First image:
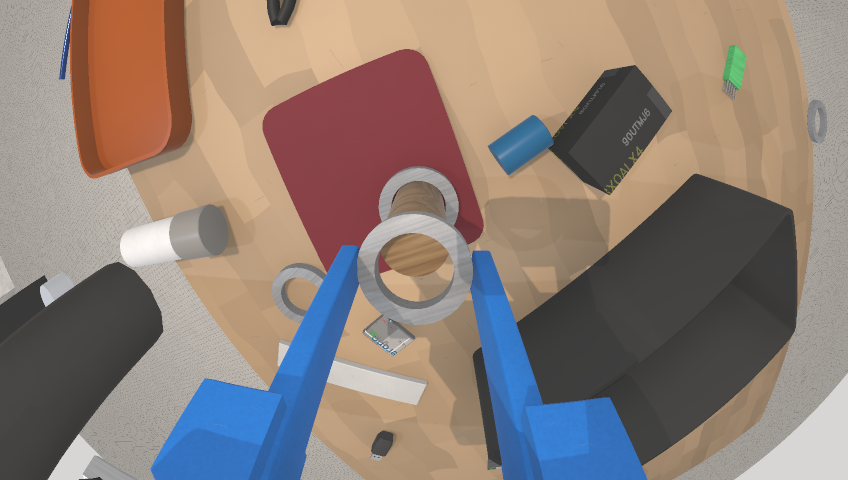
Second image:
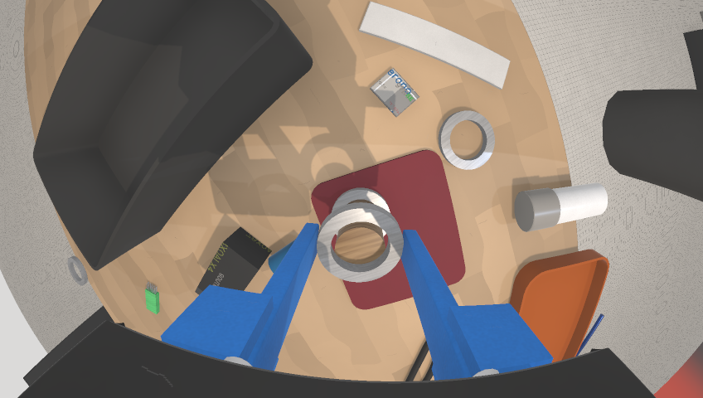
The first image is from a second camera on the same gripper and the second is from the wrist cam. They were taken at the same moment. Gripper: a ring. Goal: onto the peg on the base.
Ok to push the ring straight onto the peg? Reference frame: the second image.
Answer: No. Tilt the ring's tail end 4° to the left and 8° nearer to the camera, pivoting on its leading end. Shift the ring 6.7 mm further from the camera. Then push it straight on.

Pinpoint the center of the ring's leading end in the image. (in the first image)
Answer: [415, 266]

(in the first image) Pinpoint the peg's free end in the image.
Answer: [414, 245]

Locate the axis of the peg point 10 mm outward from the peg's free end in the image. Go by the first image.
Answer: [413, 256]

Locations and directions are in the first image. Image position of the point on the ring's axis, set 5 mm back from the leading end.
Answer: [414, 271]

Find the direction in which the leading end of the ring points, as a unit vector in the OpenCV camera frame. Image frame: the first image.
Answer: [0.08, -0.23, 0.97]

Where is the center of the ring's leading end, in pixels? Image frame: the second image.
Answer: [359, 240]

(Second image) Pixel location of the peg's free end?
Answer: [360, 251]

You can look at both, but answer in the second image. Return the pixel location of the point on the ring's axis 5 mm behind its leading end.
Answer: [360, 246]

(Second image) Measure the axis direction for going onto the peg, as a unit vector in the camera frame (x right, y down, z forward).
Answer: [0.04, -0.25, 0.97]

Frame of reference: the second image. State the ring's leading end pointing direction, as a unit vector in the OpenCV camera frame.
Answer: [-0.03, -0.38, 0.93]

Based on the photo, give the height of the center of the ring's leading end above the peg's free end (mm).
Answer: 2.9

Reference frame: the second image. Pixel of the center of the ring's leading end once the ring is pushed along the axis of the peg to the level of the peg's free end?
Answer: [359, 238]

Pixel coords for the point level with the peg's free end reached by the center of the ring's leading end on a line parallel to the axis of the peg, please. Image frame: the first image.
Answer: [416, 262]
